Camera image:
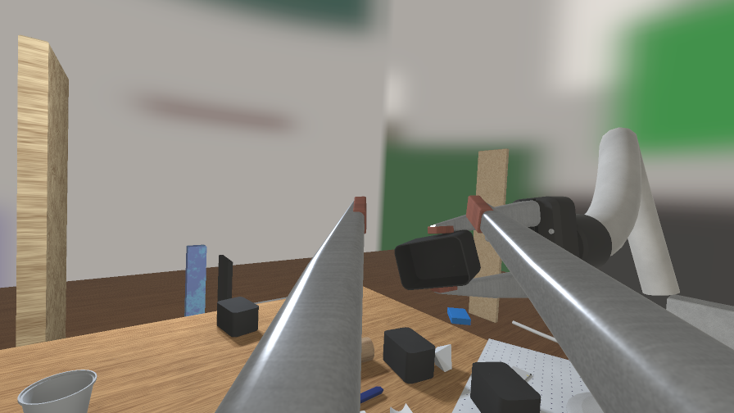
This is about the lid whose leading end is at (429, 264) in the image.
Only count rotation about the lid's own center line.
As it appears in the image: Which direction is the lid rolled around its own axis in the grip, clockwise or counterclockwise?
Counterclockwise

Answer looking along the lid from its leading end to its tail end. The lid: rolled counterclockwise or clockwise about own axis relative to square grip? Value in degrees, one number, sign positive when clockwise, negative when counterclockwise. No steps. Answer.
-9

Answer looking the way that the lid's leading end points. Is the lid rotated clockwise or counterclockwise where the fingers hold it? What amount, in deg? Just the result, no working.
9 deg clockwise

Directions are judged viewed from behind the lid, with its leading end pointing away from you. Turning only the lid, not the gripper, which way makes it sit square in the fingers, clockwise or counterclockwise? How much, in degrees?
9 deg counterclockwise
